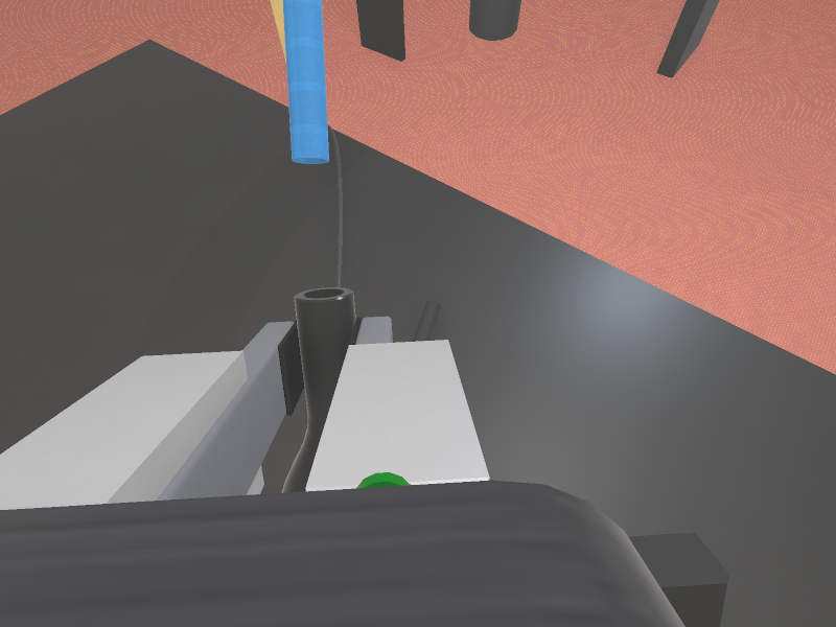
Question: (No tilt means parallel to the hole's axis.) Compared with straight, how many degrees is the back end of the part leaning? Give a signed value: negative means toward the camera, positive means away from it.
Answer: +6°
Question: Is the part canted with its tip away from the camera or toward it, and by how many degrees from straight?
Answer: Tip toward the camera, 6°
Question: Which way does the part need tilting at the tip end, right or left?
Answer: Right
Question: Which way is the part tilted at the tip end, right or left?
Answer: Left
